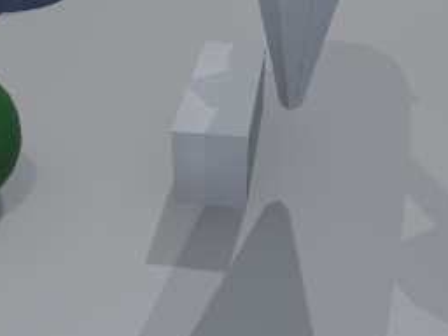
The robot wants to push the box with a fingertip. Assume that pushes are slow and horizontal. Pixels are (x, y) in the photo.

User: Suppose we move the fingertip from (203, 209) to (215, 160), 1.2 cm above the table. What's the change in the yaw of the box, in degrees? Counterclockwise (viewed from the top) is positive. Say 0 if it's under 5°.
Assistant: 0
